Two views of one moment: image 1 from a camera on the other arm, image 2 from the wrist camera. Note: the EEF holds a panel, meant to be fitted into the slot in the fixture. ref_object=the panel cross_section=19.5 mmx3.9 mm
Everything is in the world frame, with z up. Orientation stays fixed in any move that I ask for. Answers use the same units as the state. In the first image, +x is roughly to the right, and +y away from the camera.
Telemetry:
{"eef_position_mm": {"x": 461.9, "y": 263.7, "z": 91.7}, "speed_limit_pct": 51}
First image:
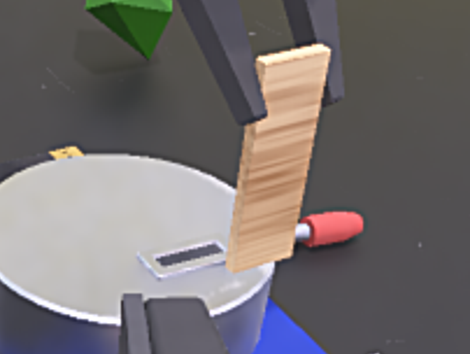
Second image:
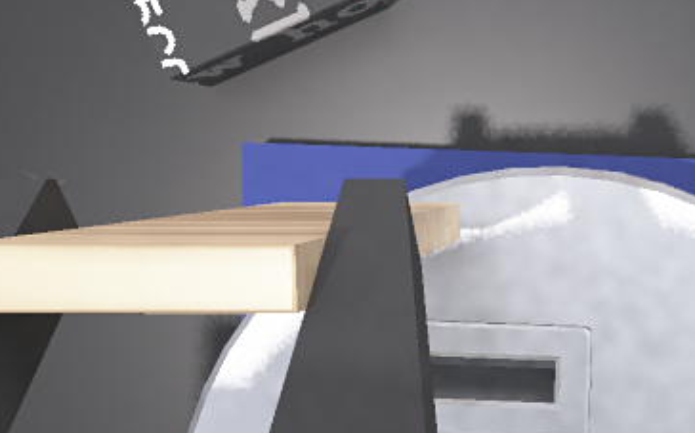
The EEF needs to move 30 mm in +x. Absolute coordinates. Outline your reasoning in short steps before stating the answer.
Now at {"x": 461.9, "y": 263.7, "z": 91.7}
Move by {"x": 30.0, "y": 0.0, "z": 0.0}
x: 461.9 + 30.0 = 491.9
y: 263.7 + 0.0 = 263.7
z: 91.7 + 0.0 = 91.7
Answer: {"x": 491.9, "y": 263.7, "z": 91.7}
